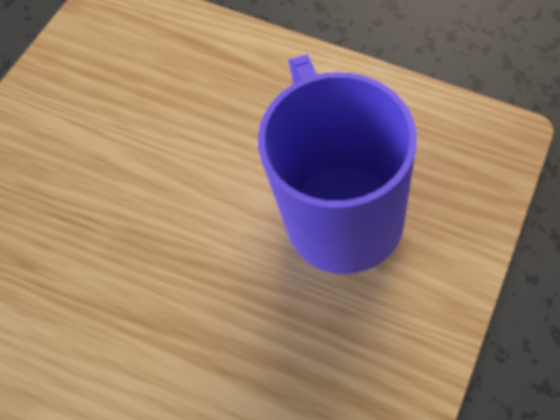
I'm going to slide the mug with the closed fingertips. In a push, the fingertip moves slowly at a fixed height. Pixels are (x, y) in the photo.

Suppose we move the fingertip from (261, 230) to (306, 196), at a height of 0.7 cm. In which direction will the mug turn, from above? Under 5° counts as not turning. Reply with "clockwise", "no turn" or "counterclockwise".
clockwise
